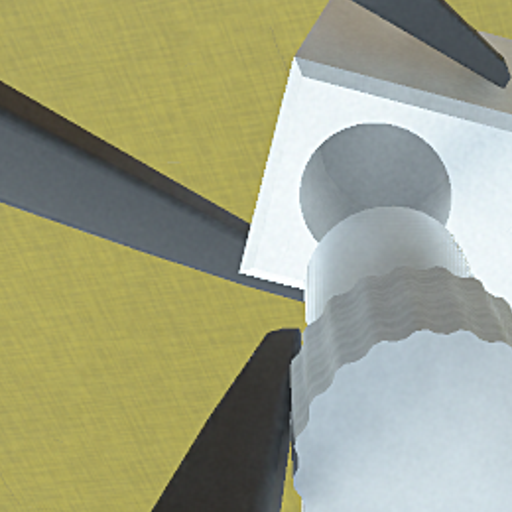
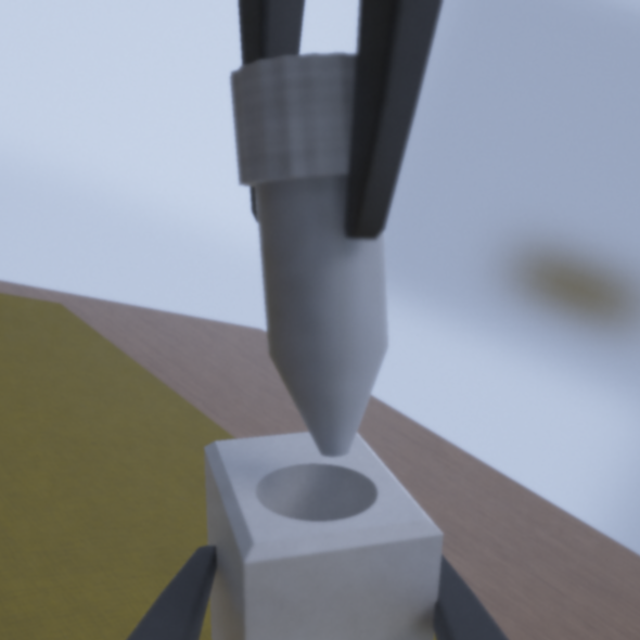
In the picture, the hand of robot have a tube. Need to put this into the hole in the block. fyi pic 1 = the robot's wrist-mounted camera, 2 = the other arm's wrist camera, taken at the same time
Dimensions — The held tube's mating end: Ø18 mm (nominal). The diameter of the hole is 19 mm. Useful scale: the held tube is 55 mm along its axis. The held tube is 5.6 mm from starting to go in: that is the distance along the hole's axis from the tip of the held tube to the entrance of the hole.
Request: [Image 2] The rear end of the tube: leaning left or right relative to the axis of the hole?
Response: Left
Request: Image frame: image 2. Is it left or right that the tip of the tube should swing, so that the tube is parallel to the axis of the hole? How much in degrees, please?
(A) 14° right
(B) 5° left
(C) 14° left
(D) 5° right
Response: B
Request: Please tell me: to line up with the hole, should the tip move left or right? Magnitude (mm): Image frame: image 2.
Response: Left, 2.6 mm
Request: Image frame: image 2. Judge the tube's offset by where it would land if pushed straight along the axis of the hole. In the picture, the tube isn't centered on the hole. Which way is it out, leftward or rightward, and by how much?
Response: Rightward, 2.6 mm
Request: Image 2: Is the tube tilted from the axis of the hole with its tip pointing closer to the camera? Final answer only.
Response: Yes
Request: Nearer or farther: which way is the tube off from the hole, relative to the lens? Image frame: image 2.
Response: Farther
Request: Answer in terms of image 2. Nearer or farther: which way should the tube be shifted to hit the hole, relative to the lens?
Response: Nearer
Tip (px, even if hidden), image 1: (374, 236)
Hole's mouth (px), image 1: (375, 196)
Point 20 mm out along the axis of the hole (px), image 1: (363, 252)
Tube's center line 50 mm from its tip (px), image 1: (426, 433)
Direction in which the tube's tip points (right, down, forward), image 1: [-0.14, -0.18, 0.97]
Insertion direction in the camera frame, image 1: [0.02, -0.18, 0.98]
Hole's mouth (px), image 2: (316, 490)
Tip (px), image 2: (334, 452)
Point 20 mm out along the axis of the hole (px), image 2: (319, 367)
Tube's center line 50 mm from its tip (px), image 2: (313, 109)
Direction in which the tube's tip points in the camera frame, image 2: [0.06, 0.97, 0.23]
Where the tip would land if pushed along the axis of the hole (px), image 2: (333, 485)
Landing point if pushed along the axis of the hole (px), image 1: (377, 221)
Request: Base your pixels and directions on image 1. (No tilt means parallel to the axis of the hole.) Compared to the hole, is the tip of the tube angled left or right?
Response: Left.
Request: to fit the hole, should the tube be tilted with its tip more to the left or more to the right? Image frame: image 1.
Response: right
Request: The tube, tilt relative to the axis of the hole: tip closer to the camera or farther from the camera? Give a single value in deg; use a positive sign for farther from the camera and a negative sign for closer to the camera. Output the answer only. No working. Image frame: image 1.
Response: 2
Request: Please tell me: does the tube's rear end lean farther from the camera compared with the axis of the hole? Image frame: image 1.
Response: No
